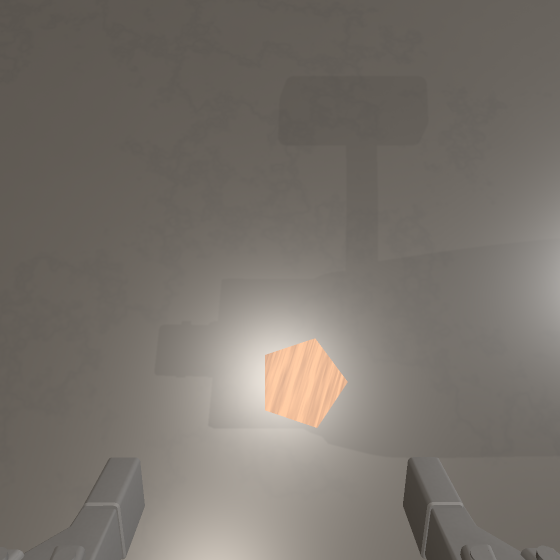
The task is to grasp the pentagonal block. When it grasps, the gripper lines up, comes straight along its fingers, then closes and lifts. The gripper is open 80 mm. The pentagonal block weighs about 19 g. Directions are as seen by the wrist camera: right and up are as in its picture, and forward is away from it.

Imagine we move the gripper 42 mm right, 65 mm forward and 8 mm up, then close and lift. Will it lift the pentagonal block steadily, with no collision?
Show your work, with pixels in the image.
Open fingertips: (281, 396) and (454, 396)
Their height above the table: 23 mm
Way in: a finger hits the pentagonal block at (280, 414).
Answer: No.
